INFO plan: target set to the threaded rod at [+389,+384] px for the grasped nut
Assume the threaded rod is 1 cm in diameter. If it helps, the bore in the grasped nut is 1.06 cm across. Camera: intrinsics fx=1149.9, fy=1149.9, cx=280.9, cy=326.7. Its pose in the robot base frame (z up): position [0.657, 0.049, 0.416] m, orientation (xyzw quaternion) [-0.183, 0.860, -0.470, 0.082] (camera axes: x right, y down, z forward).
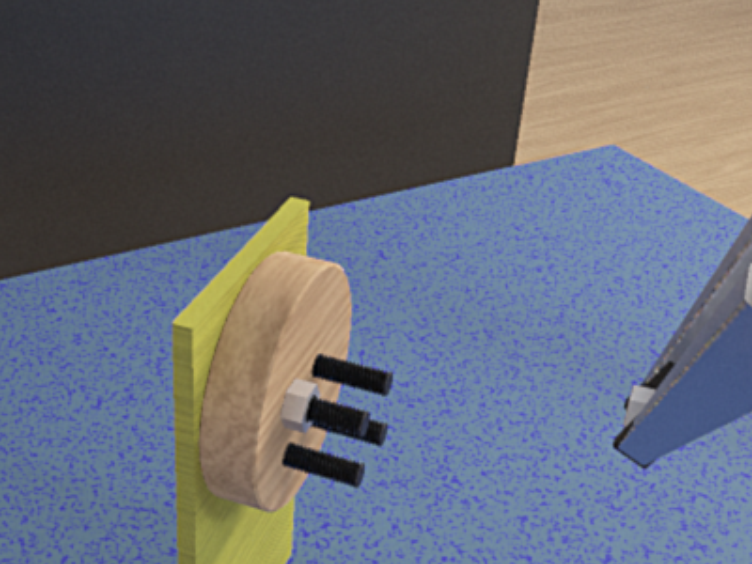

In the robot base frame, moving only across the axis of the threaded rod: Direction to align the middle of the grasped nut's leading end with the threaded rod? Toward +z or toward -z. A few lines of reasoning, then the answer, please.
Move toward the bottom of the picture ≈ 12.5 mm, along [0.00, 0.58, -0.81]
Move away from the viewer ≈ 5.5 mm, along [0.00, -0.81, -0.58]
z: 12.5 × -0.81 + 5.5 × -0.58 = -13.3 mm
=> -z
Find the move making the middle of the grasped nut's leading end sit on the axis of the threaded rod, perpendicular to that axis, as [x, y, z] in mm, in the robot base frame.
[0.0, 2.8, -13.4]
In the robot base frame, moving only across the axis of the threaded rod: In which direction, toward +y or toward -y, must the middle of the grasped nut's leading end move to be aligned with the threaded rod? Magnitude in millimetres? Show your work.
Move toward the bottom of the picture ≈ 12.5 mm, along [0.00, 0.58, -0.81]
Move away from the viewer ≈ 5.5 mm, along [0.00, -0.81, -0.58]
y: 12.5 × 0.58 + 5.5 × -0.81 = 2.8 mm
=> +y, 2.8 mm
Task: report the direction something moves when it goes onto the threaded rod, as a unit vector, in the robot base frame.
[1.00, 0.00, 0.00]
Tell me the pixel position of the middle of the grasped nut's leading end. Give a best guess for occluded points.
(626, 410)
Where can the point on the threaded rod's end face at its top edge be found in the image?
(392, 372)
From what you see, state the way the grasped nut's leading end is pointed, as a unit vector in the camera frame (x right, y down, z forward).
[-0.93, -0.22, 0.29]
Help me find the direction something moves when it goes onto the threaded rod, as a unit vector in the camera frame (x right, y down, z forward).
[-0.92, -0.24, 0.31]
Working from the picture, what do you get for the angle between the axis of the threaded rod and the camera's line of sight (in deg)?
78°
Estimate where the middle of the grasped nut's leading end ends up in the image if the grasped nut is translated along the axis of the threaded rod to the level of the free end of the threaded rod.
(394, 351)
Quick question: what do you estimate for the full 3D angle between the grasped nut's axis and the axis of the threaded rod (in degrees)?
2°
